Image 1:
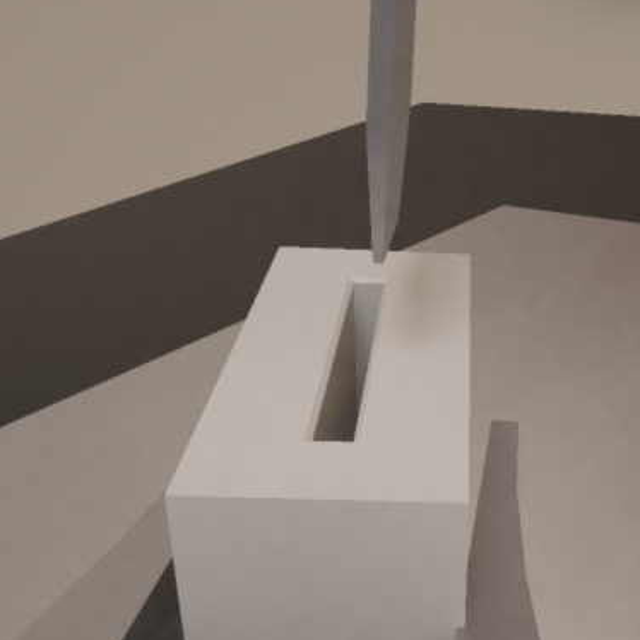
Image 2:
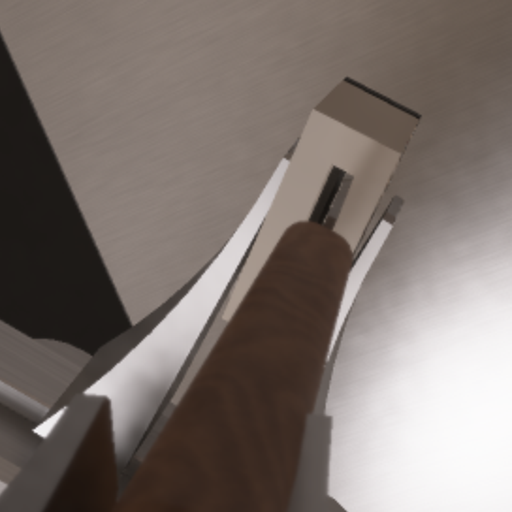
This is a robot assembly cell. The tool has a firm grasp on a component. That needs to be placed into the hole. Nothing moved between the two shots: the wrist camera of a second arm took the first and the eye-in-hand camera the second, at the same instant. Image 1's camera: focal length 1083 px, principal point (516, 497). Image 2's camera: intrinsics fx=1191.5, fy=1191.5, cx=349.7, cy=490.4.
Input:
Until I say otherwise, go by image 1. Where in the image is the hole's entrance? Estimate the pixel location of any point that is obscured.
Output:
(353, 346)
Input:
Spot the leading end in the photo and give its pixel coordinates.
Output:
(386, 239)
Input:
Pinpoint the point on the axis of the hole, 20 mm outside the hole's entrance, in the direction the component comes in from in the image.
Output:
(343, 11)
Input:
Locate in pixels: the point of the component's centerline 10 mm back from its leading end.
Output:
(394, 73)
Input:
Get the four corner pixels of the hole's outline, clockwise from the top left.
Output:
(353, 277), (384, 279), (353, 439), (310, 437)
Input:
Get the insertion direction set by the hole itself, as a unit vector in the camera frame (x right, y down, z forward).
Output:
[-0.05, 0.85, 0.52]
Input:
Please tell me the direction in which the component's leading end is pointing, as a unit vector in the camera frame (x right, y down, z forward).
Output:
[-0.09, 0.91, 0.40]
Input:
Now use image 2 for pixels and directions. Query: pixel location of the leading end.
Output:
(319, 239)
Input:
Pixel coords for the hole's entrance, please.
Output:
(307, 239)
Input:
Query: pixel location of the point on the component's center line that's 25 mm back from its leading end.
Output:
(305, 271)
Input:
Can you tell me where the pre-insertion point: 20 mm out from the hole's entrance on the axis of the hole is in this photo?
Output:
(282, 276)
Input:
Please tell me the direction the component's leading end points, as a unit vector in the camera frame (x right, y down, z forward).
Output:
[0.05, -0.37, 0.93]
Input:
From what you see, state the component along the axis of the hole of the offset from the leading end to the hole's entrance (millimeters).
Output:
6.2 mm
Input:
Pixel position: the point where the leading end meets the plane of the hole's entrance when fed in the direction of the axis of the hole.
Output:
(326, 229)
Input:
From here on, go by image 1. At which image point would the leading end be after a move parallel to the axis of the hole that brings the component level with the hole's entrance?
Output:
(387, 329)
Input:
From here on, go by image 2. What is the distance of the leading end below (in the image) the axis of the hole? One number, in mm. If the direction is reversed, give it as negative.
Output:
-1.8
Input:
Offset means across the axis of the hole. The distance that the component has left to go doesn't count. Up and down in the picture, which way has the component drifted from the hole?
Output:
Up
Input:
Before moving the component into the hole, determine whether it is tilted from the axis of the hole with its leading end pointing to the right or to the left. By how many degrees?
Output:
Left, 6 degrees
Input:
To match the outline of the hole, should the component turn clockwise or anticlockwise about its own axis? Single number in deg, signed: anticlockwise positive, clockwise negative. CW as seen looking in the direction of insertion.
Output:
0
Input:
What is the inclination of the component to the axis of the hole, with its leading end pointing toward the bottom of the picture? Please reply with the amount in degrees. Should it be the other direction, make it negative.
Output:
+6
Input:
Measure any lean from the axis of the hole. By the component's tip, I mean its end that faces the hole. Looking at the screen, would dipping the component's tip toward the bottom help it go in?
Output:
No
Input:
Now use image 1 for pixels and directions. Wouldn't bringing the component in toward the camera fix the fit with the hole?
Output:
Yes
